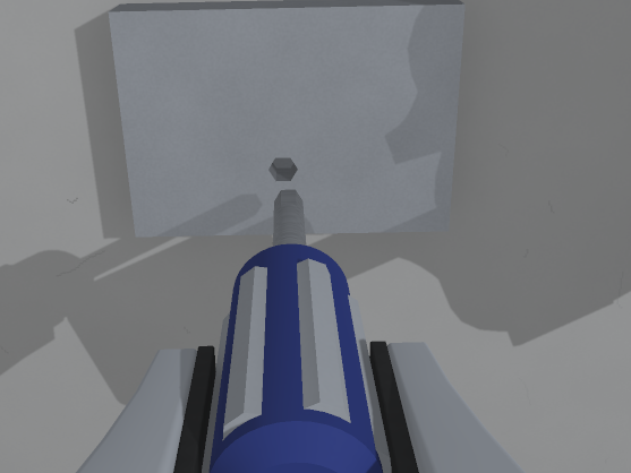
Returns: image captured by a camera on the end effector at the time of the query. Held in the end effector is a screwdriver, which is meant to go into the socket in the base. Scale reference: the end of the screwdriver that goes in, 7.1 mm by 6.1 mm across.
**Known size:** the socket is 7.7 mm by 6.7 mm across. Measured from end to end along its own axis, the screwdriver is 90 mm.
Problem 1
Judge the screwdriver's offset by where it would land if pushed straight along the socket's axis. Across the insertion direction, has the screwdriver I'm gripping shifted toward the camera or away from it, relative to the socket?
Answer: It has shifted away from the camera.
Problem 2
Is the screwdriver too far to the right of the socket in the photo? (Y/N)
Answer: Y
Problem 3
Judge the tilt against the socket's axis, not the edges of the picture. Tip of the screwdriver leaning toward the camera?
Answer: No
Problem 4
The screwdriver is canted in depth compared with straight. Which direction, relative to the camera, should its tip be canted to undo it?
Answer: Toward the camera
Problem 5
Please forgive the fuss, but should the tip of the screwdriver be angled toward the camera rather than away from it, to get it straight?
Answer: Yes
